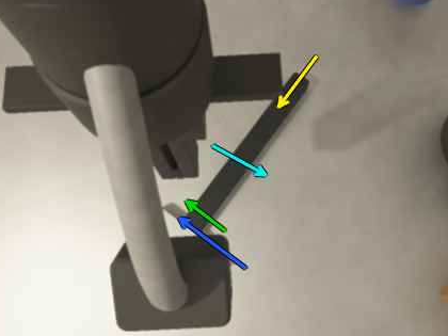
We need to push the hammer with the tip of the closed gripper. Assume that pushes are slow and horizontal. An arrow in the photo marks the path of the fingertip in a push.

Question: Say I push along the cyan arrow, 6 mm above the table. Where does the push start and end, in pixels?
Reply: From [213, 146] to [265, 174]

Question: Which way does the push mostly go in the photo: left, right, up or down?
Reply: right

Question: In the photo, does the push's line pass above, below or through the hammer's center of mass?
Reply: Above it

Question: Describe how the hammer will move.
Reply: It slides, and turns clockwise by about 30° (seen from above).
